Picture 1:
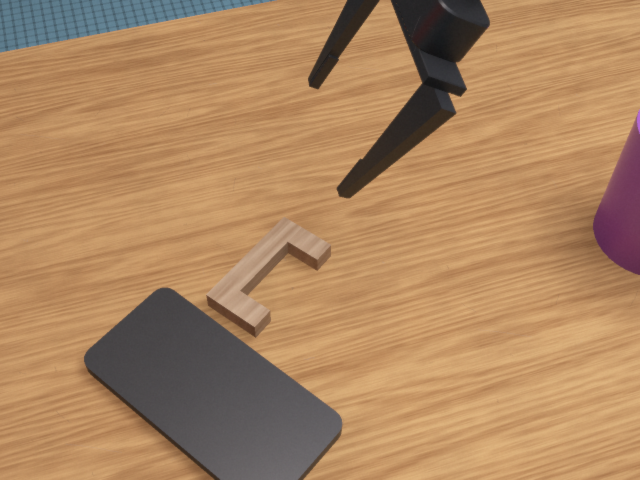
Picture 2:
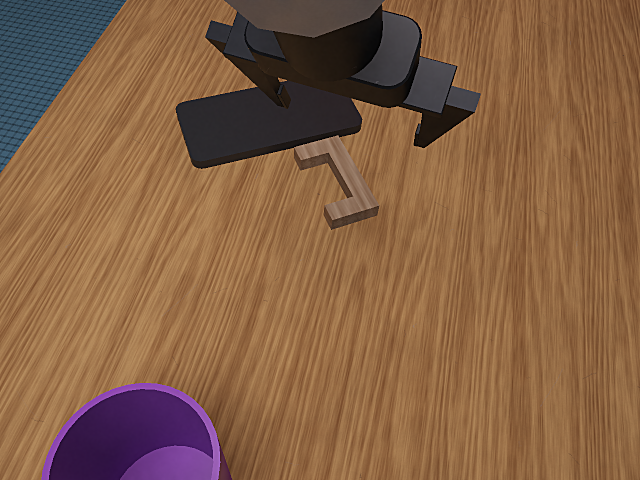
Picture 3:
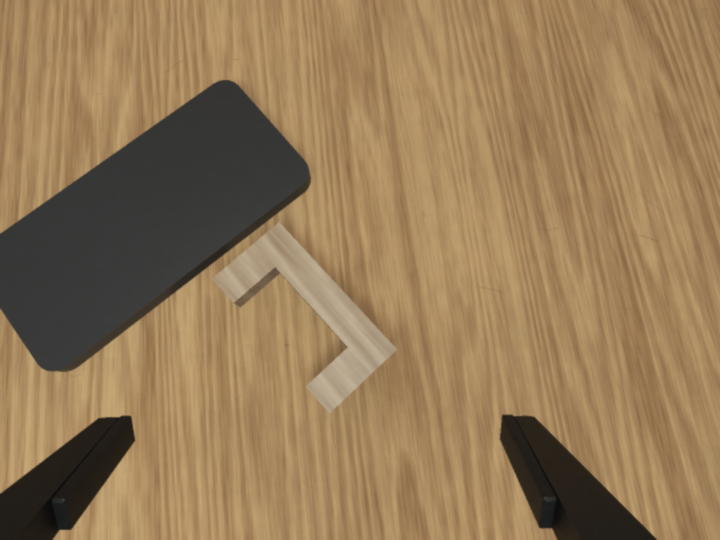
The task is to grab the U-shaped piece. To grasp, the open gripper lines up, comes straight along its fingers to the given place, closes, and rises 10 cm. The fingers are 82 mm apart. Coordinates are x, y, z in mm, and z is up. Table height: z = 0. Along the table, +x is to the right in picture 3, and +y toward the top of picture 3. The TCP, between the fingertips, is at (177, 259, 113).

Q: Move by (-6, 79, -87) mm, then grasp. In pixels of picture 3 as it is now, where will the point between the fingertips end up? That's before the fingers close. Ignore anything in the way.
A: (326, 220)

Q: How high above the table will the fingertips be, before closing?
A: 26 mm

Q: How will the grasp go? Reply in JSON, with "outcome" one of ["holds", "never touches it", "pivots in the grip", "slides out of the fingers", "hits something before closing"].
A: {"outcome": "never touches it"}
